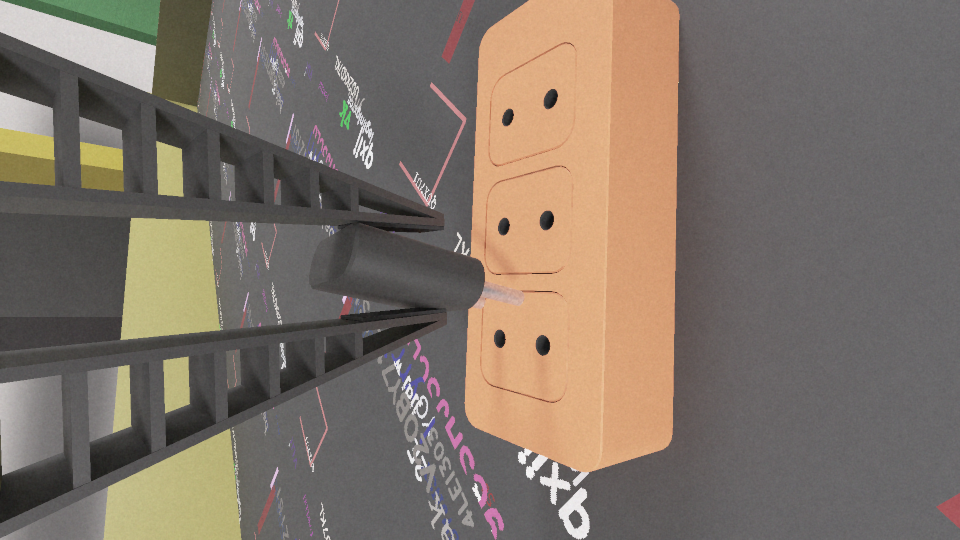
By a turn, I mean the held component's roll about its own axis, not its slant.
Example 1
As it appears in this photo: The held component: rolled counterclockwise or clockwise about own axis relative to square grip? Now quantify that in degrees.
6° counterclockwise
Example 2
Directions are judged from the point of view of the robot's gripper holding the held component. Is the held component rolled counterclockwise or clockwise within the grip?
counterclockwise
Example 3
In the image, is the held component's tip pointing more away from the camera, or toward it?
away
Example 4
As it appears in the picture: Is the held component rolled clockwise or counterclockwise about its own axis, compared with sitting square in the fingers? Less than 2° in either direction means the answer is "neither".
counterclockwise
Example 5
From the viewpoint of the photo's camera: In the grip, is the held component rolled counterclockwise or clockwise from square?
counterclockwise
